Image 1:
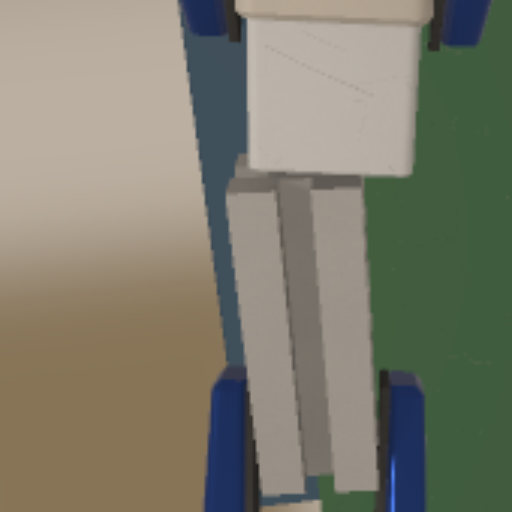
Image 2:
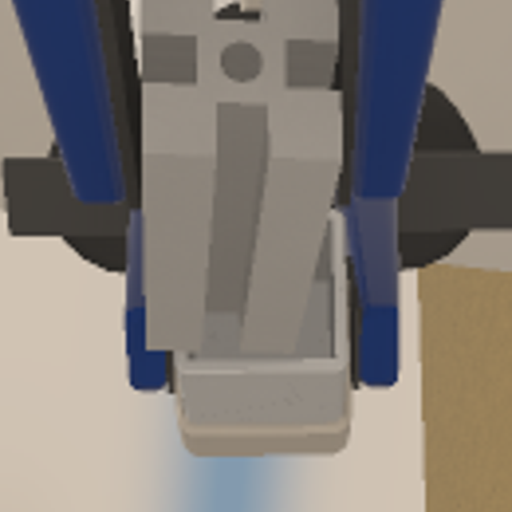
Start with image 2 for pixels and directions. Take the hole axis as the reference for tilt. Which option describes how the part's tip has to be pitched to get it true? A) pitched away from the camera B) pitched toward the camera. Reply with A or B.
B
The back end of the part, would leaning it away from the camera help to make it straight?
Yes
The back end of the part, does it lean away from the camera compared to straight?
No
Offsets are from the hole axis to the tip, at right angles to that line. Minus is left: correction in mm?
5.5 mm
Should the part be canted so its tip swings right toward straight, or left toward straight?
Right
